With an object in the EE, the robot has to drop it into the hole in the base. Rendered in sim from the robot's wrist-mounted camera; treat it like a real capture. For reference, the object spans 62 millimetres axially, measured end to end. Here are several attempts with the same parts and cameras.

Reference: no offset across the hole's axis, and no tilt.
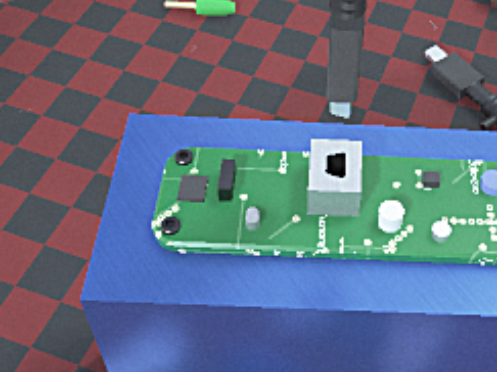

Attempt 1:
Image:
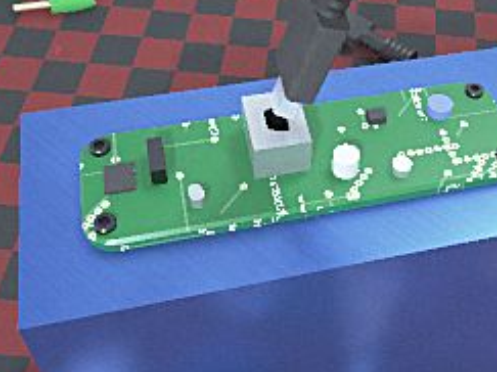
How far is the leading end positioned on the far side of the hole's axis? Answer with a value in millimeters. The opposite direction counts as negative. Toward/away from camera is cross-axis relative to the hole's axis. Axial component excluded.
0.9
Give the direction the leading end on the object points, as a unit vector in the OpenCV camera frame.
[-0.38, 0.67, 0.63]

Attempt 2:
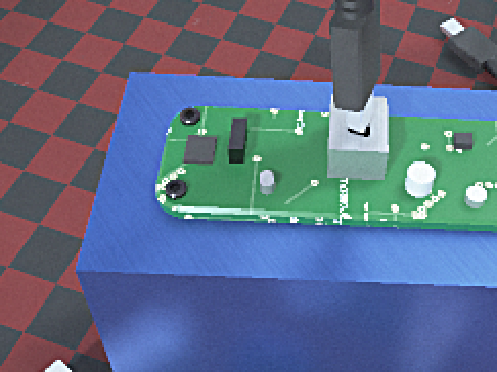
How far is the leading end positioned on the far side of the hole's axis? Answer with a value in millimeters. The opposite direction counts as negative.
0.0
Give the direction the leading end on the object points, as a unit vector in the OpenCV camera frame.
[0.02, 0.76, 0.65]

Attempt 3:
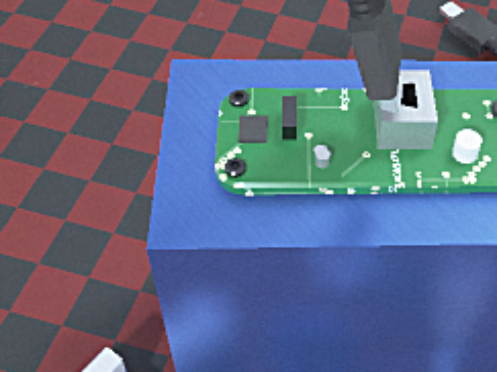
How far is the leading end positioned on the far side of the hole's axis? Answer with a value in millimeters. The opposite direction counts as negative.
-5.0
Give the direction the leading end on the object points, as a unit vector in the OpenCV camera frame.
[0.19, 0.63, 0.75]

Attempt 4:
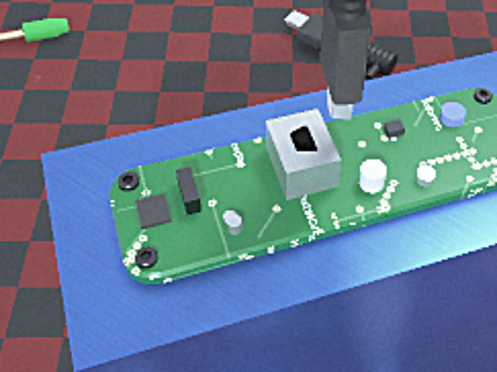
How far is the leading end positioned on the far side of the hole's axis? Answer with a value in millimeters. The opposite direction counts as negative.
4.3
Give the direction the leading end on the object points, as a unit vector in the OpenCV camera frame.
[-0.08, 0.68, 0.73]

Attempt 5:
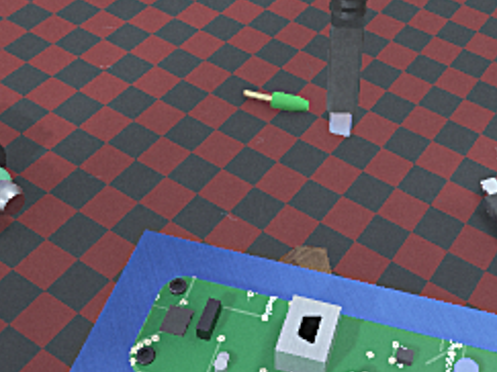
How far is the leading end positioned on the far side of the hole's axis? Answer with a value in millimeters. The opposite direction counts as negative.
21.2
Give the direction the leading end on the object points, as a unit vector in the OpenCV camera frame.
[-0.07, 0.79, 0.61]

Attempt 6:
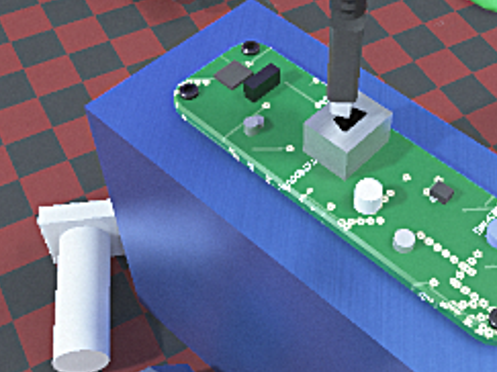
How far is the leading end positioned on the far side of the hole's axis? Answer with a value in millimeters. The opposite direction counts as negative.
2.1
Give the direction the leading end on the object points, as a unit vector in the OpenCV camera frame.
[-0.07, 0.66, 0.75]

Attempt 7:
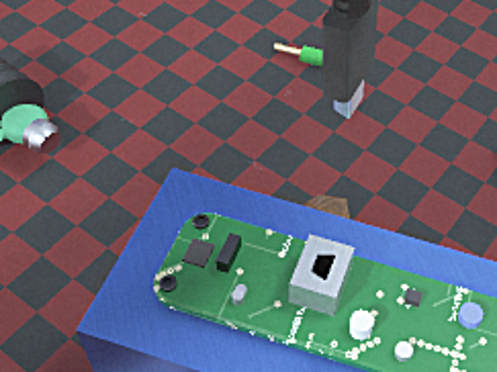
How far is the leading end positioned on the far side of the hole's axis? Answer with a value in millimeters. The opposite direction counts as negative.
12.4
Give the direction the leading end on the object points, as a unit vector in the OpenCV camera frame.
[-0.04, 0.66, 0.75]
